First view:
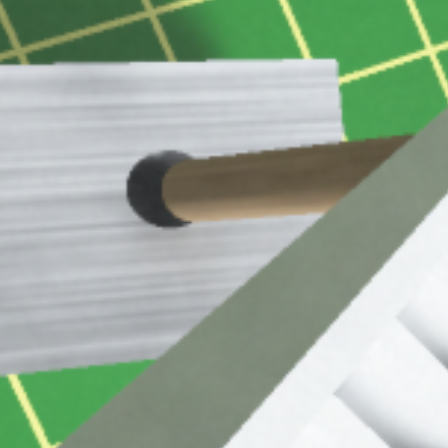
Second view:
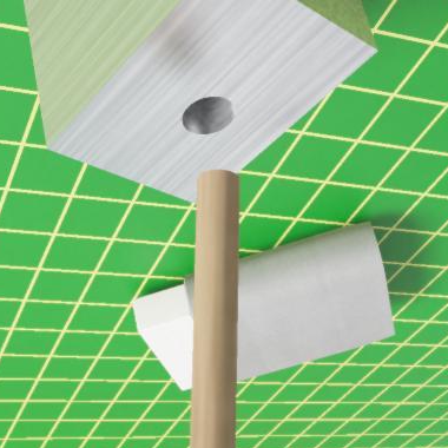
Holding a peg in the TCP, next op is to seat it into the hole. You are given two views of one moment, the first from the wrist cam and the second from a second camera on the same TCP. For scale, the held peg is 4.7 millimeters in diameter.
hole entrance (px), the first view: x=170, y=189
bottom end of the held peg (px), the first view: x=194, y=190
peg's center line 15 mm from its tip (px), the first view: x=297, y=181
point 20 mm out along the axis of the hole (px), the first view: x=219, y=170
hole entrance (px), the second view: x=208, y=115
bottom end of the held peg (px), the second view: x=218, y=179
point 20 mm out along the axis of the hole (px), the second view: x=244, y=263
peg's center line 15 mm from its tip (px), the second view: x=215, y=309
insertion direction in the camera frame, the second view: [-0.19, -0.90, 0.38]
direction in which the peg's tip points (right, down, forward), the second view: [0.02, -0.98, 0.22]
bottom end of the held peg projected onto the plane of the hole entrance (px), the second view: x=203, y=114
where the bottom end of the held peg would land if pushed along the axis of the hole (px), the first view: x=173, y=198

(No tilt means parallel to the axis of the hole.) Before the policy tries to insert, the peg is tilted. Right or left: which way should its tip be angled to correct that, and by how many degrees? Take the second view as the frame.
Left, 14 degrees

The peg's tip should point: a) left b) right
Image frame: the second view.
a

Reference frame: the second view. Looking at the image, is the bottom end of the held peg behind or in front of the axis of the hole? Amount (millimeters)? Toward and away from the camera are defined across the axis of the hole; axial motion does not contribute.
0.4 mm in front

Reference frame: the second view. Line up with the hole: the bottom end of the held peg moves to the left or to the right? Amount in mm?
0.6 mm right

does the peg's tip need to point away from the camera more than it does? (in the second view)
yes

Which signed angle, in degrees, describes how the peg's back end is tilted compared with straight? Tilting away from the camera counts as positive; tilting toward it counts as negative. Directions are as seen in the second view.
+9°
